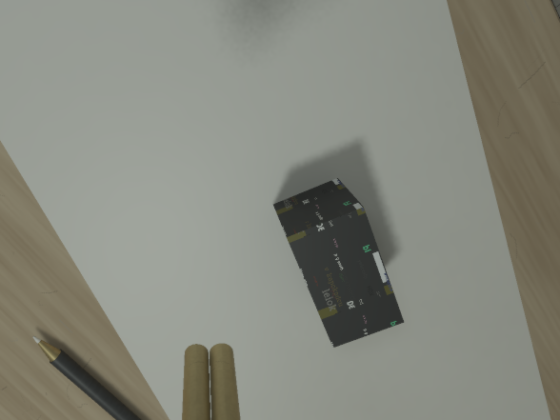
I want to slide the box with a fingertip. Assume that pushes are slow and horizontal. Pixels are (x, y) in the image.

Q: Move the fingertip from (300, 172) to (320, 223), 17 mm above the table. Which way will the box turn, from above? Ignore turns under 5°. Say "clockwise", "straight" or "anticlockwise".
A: straight
